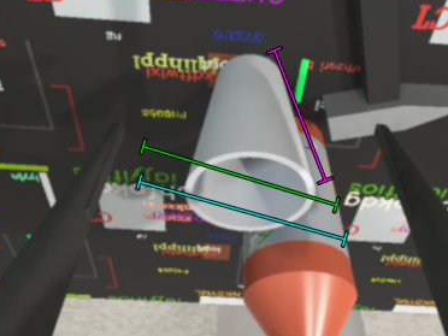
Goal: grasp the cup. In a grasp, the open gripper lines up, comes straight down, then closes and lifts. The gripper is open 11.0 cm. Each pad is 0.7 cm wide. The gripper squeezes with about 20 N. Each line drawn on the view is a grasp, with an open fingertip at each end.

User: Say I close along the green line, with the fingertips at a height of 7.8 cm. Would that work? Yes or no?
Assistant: Yes
